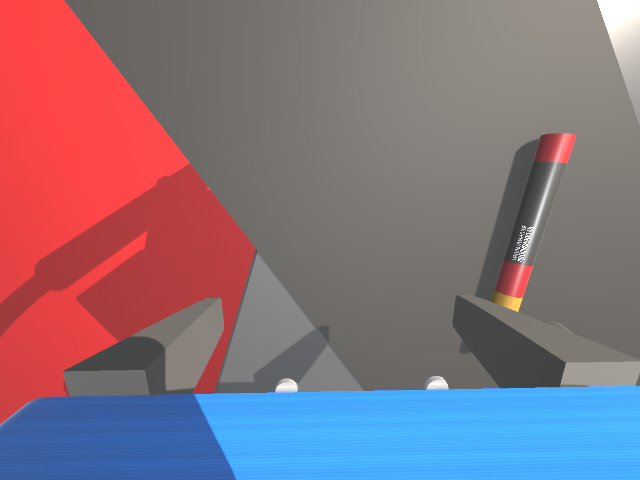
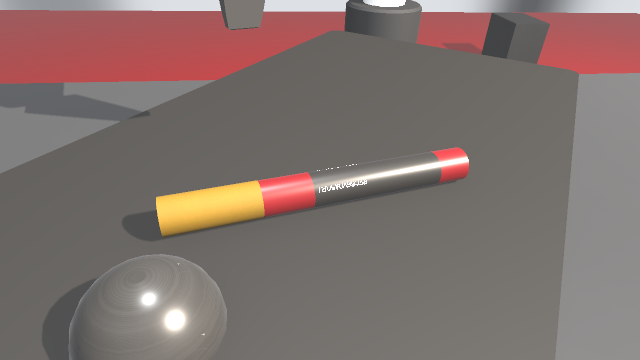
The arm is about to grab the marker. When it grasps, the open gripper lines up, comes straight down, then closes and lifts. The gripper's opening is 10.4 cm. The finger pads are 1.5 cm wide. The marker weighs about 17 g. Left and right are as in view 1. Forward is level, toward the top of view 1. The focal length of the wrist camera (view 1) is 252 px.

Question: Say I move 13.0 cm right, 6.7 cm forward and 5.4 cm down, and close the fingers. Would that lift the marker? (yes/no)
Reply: yes

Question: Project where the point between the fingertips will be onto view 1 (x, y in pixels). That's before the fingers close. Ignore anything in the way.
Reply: (547, 164)

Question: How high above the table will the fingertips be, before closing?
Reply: 0.7 cm

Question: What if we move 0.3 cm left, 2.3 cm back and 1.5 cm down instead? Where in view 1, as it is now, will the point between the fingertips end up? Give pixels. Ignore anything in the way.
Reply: (329, 337)

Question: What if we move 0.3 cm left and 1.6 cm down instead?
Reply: (329, 295)

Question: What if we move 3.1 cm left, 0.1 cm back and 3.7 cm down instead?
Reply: (281, 280)

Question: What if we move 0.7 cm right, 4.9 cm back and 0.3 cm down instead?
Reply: (349, 395)

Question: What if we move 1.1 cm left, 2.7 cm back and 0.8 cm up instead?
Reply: (315, 375)

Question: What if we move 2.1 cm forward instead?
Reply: (340, 267)
